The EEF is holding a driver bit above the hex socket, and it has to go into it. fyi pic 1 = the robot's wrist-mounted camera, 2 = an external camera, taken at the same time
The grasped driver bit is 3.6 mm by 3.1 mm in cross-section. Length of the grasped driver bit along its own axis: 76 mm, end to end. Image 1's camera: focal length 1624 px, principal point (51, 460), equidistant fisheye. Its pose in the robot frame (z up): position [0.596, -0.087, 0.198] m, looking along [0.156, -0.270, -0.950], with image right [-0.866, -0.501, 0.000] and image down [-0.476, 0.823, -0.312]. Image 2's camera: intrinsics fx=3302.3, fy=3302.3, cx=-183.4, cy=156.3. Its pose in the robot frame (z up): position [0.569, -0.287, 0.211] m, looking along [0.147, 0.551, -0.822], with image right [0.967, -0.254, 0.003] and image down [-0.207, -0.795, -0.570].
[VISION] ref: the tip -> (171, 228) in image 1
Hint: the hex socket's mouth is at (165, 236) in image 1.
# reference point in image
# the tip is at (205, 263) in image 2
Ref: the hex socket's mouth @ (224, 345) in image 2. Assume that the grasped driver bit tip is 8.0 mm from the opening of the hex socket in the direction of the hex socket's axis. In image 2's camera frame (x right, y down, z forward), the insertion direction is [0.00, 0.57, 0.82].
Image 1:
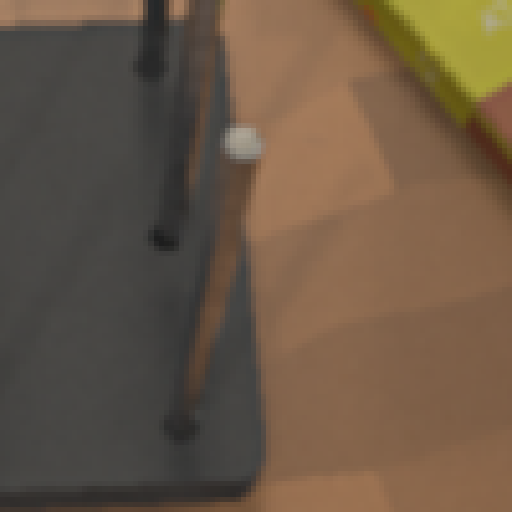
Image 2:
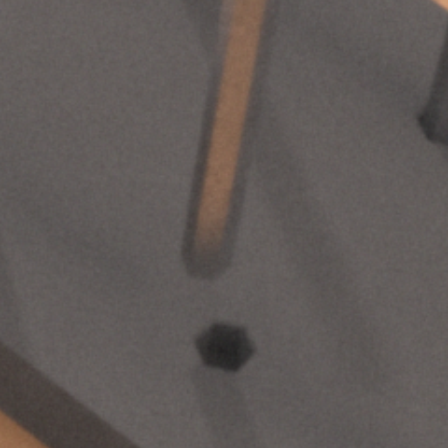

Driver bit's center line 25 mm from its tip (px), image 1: (186, 129)
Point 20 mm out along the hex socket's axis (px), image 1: (176, 162)
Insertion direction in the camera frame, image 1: [0.00, 0.31, 0.95]
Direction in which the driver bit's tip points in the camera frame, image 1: [0.00, 0.31, 0.95]
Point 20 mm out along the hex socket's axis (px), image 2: (256, 188)
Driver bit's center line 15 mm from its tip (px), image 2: (227, 139)
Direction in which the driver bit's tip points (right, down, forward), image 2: [0.00, 0.57, 0.82]
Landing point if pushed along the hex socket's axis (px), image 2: (194, 323)
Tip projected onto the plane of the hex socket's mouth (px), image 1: (167, 256)
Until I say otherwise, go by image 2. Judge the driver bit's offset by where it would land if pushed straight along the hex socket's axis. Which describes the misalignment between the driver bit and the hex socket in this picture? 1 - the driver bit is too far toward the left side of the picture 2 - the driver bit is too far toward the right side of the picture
1
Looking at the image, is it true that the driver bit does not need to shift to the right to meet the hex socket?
No
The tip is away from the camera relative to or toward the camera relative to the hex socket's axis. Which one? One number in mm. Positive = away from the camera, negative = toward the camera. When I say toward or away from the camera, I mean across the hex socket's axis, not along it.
1
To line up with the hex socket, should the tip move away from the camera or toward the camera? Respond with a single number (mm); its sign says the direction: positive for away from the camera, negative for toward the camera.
-1
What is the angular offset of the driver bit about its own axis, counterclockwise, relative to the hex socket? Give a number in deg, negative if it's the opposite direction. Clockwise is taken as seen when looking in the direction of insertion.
-3
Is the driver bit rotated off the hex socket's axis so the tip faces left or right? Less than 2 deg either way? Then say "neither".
neither
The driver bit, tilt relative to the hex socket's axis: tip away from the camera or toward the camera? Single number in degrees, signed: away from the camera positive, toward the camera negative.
0
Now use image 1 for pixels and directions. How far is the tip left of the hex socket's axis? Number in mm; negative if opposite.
-1
